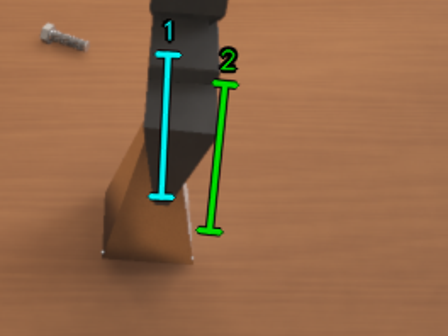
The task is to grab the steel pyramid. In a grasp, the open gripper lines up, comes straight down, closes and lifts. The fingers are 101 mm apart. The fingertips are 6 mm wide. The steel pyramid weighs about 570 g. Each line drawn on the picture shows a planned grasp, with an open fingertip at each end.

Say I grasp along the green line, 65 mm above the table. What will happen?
The fingers miss it, and close on air.
